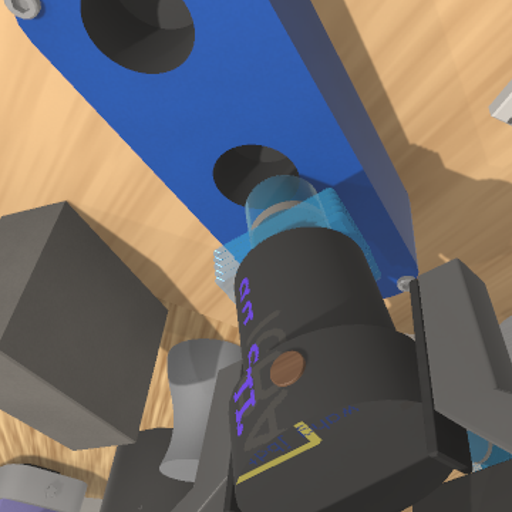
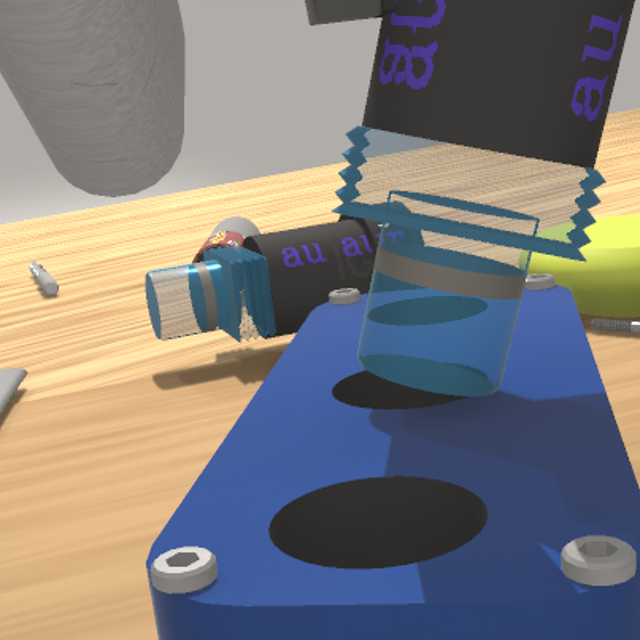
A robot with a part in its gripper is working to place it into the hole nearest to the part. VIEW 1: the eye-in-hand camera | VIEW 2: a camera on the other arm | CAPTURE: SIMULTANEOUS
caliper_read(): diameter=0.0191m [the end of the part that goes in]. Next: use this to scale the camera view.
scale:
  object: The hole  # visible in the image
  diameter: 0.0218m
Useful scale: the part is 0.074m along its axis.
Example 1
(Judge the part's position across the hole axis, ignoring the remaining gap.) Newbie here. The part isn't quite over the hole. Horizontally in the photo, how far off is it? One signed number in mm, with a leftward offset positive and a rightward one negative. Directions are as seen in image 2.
-3 mm

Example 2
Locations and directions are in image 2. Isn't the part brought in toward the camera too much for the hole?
Yes

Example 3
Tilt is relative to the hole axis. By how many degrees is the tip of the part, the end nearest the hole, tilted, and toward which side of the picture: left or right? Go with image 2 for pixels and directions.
16° to the left

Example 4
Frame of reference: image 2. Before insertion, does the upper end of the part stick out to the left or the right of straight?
right

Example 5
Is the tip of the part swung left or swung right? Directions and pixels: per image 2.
It's swung left.

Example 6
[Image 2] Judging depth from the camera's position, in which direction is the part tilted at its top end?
Away from the camera's position

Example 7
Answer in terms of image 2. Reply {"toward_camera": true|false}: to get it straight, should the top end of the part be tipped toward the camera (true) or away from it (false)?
{"toward_camera": true}

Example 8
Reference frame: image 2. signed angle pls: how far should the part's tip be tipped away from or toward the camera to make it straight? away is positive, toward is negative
+3°
